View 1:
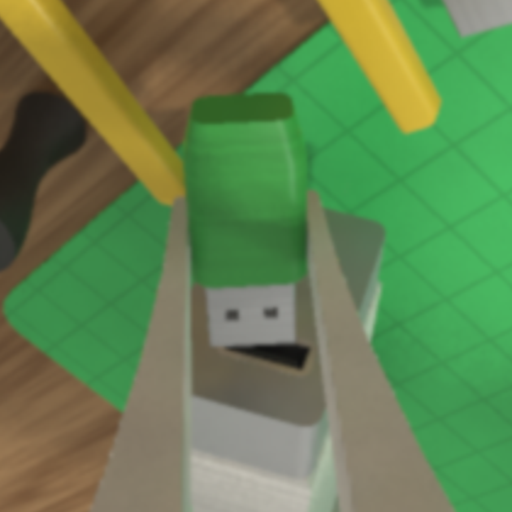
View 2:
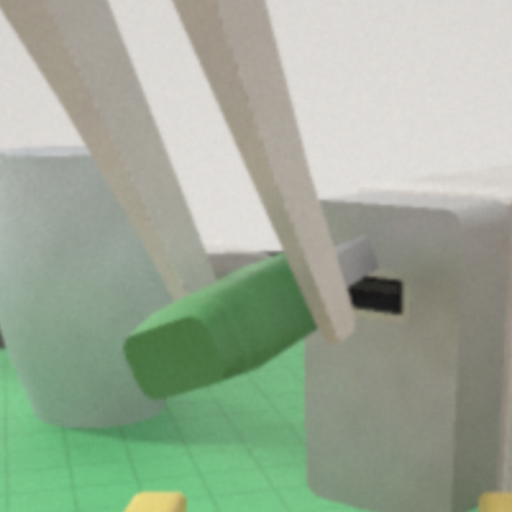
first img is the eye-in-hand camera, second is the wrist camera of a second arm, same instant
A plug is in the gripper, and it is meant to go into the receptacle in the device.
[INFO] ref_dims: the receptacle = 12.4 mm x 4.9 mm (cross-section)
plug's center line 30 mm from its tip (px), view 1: (244, 152)
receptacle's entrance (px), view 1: (267, 348)
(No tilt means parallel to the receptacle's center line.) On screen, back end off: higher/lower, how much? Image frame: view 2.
Lower, 9°
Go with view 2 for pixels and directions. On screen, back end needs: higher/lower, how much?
Higher, 9°
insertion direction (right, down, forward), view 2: [0.59, -0.30, 0.75]
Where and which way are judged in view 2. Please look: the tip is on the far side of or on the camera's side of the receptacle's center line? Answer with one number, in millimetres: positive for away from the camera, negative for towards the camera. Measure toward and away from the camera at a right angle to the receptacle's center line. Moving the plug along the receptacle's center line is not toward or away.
-2.6
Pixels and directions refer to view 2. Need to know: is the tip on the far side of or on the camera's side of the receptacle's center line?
camera's side
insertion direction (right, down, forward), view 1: [-0.08, 0.68, 0.73]
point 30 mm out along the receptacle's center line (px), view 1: (280, 201)
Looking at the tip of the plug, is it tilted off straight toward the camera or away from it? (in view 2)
Away
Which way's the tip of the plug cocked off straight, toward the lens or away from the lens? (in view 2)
Away
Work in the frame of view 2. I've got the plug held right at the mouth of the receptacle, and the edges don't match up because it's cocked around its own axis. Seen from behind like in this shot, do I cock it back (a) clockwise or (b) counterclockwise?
a
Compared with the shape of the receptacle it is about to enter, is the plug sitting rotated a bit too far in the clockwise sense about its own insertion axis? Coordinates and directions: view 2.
No
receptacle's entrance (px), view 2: (366, 293)
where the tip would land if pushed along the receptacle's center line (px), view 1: (249, 372)
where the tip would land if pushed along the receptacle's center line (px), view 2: (373, 255)
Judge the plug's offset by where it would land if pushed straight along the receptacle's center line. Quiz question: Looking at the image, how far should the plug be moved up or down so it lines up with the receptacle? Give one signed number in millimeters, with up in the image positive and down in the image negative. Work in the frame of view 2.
-4.8 mm
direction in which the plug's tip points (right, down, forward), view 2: [0.48, -0.44, 0.76]
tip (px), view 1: (252, 335)
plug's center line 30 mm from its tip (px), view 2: (206, 339)
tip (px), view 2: (336, 263)
